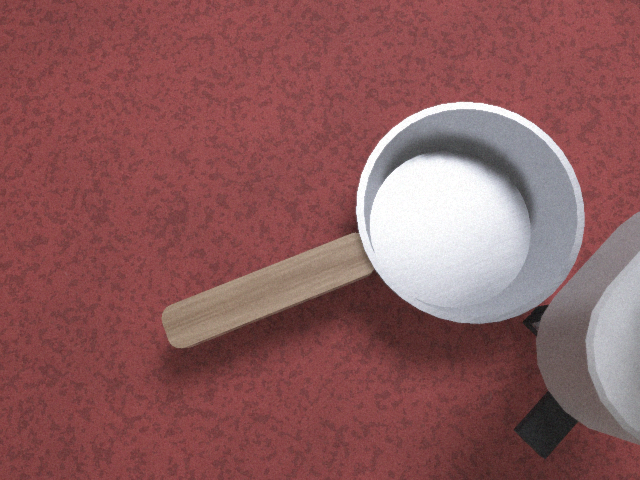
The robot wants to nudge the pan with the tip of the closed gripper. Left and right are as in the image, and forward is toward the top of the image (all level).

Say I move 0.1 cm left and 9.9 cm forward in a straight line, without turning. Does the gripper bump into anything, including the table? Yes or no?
Yes
